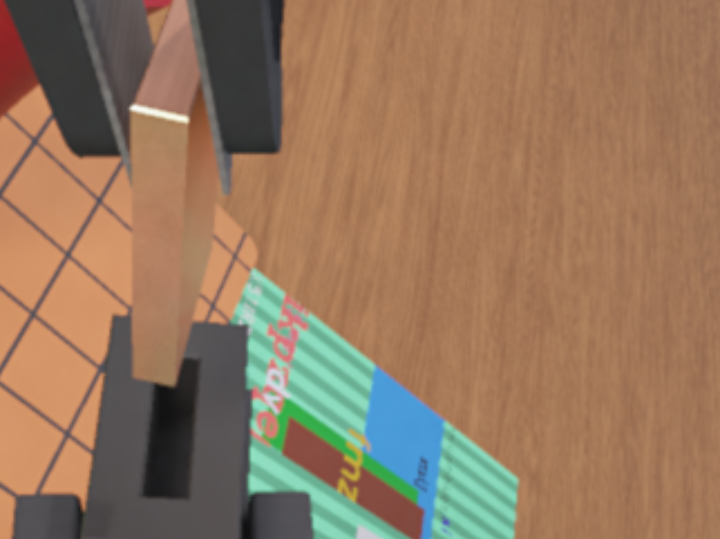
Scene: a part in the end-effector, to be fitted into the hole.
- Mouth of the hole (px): (171, 422)
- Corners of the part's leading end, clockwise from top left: (174, 241), (212, 249), (174, 387), (132, 378)
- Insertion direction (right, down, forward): [-0.14, 0.53, 0.83]
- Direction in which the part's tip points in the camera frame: [-0.18, 0.53, 0.83]
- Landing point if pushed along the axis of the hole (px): (175, 408)
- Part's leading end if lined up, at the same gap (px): (170, 325)

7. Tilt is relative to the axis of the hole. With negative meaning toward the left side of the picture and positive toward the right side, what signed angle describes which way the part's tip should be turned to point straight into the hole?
+2.1°

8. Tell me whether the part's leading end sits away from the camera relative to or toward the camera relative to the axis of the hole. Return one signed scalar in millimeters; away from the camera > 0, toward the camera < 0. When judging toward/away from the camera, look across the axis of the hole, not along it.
2.3

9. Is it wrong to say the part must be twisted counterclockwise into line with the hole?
No

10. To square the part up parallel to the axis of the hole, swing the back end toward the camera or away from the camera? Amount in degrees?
Away, 0.4 deg

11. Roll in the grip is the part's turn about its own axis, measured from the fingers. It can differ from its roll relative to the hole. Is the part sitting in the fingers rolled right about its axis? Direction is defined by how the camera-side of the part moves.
No
